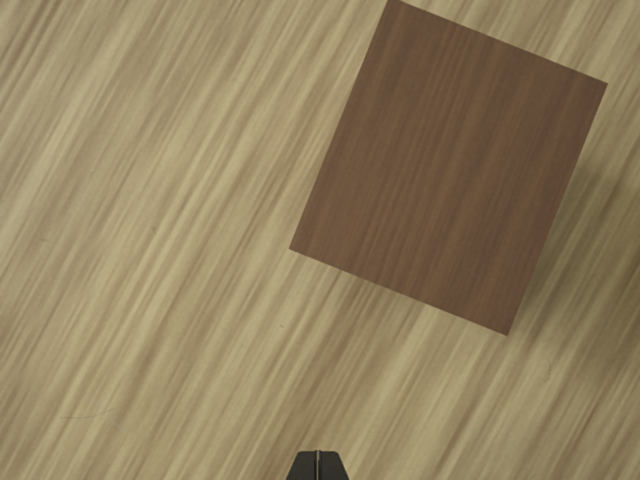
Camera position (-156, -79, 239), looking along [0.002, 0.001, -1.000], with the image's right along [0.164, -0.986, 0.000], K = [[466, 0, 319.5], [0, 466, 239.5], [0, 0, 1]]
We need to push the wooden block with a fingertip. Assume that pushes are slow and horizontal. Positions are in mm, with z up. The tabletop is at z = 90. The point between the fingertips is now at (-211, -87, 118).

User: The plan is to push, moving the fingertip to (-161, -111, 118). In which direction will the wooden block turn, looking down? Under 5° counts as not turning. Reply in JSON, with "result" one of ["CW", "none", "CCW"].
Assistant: {"result": "CCW"}
